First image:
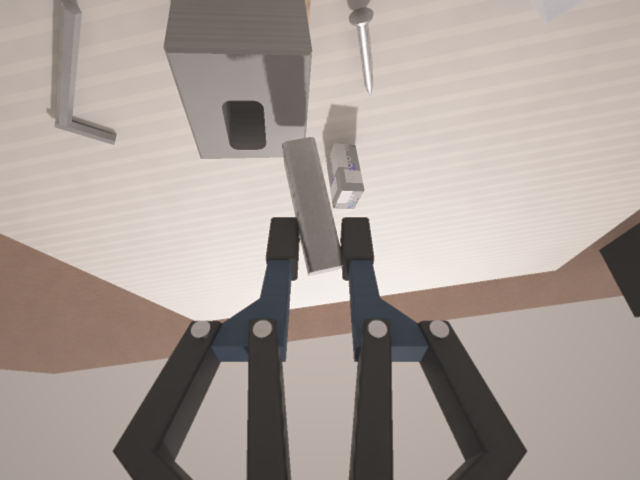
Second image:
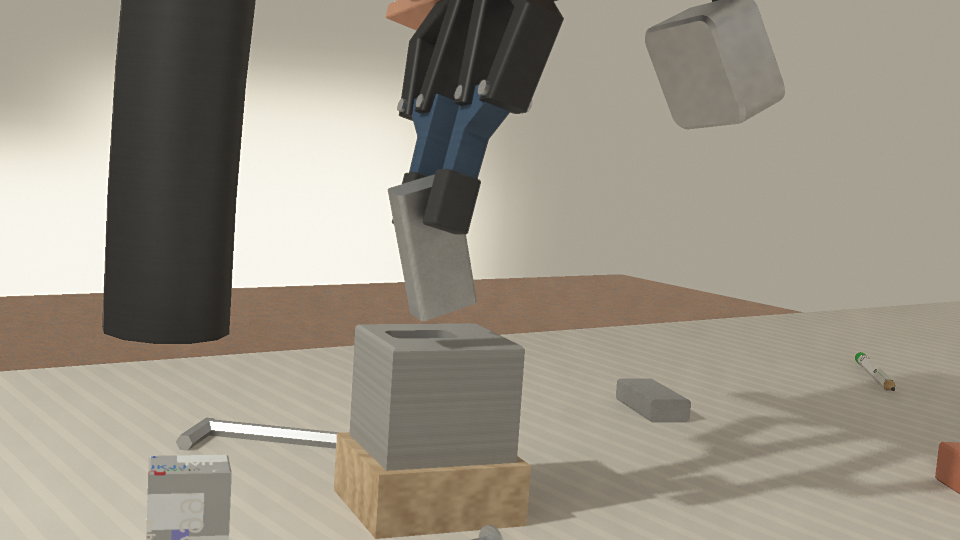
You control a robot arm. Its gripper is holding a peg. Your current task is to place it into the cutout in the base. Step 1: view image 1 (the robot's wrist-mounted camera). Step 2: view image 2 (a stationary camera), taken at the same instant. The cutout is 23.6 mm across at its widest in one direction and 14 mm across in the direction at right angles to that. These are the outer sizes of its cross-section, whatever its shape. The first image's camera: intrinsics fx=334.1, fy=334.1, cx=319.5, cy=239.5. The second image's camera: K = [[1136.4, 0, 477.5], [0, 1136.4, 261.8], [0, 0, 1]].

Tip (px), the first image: [298, 152]
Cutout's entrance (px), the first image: [245, 127]
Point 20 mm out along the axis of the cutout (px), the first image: [246, 171]
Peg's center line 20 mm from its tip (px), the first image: [310, 206]
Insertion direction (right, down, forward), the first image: [-0.11, -0.89, 0.45]
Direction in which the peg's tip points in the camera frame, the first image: [-0.22, -0.96, 0.15]
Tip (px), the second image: [443, 307]
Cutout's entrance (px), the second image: [421, 334]
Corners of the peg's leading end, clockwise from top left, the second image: [408, 311], [463, 292], [479, 302], [422, 322]
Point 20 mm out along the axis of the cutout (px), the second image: [424, 276]
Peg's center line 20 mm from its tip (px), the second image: [433, 250]
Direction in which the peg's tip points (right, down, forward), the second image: [0.15, 0.92, 0.36]
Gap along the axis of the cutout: 12.6 mm
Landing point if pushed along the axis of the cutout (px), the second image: [441, 345]
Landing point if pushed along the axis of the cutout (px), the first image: [296, 126]
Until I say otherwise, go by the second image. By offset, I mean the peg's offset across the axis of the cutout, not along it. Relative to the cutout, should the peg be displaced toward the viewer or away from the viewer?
Away from the viewer
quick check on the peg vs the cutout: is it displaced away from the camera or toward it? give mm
toward the camera, 16.9 mm
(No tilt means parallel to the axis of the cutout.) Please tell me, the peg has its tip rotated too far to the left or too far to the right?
Too far to the right.
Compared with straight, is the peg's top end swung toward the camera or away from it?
The top end is swung toward the camera.
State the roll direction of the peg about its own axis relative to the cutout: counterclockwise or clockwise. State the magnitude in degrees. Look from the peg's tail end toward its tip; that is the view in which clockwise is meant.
Counterclockwise, 4 degrees
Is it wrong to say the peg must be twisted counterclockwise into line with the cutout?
Yes
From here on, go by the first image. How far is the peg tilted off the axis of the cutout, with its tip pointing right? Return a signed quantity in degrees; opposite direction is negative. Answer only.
-8
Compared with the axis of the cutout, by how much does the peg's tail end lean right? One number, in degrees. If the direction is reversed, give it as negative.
8
